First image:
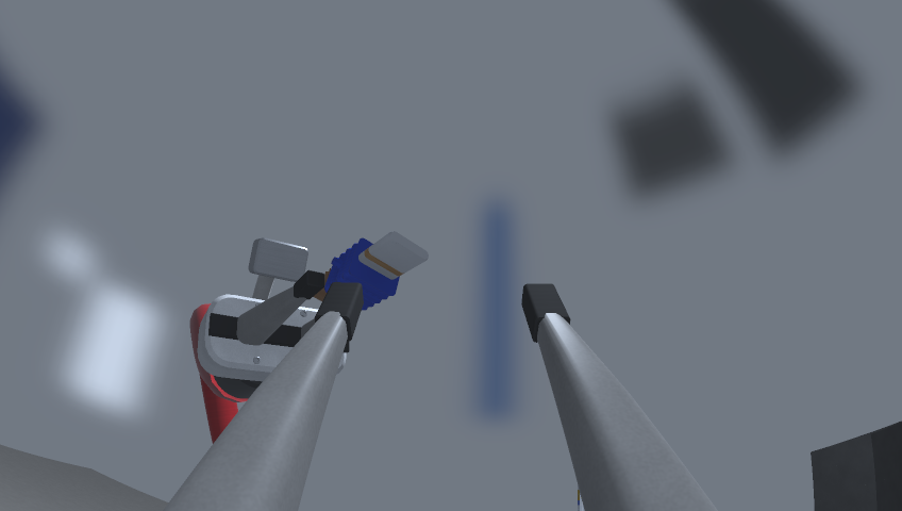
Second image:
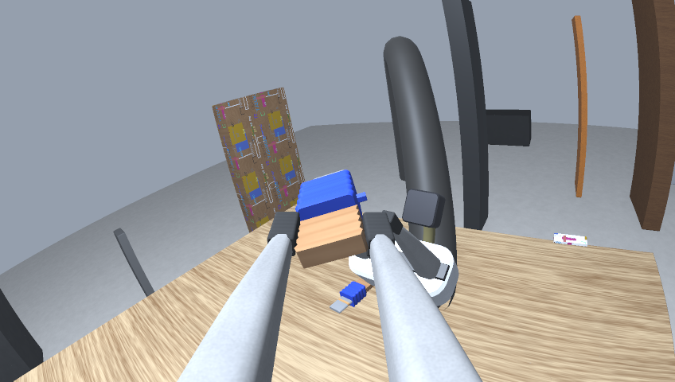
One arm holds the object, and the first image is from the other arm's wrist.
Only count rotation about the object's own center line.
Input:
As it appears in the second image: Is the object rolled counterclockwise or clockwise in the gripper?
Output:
Counterclockwise
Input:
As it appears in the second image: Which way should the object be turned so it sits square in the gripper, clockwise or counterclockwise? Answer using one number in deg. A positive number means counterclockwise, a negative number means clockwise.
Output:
-18.2
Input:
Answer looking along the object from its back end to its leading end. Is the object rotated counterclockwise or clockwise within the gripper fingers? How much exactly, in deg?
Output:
Counterclockwise, 18.2°
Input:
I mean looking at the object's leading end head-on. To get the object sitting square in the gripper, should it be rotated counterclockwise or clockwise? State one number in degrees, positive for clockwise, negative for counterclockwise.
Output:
-18.2
